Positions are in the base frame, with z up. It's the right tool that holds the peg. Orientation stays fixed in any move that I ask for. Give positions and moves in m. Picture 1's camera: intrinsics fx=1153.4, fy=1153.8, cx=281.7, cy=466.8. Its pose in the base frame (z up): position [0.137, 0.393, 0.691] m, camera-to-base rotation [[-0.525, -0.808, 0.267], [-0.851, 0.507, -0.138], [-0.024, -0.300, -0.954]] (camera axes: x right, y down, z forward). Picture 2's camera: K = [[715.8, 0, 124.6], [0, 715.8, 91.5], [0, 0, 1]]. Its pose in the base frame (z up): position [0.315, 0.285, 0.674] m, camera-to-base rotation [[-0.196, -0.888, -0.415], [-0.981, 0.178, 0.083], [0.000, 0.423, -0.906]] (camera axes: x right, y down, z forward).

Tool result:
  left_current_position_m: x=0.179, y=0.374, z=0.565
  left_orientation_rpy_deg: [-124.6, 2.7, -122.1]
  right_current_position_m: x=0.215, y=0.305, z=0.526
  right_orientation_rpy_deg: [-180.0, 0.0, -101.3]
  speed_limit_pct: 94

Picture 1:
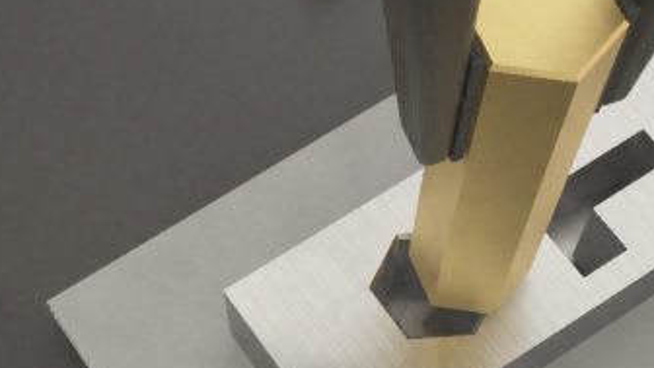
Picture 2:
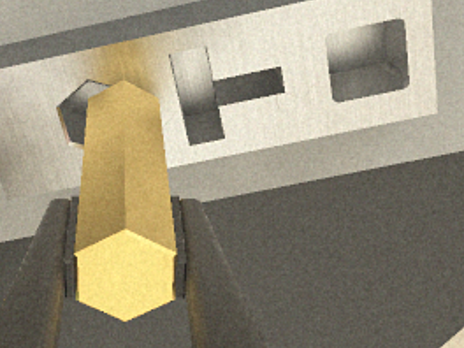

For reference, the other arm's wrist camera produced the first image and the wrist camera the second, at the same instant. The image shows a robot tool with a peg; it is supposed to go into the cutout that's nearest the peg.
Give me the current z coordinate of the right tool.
0.526
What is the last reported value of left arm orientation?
[-124.6, 2.7, -122.1]
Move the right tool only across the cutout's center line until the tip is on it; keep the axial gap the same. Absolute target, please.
x=0.215, y=0.313, z=0.526
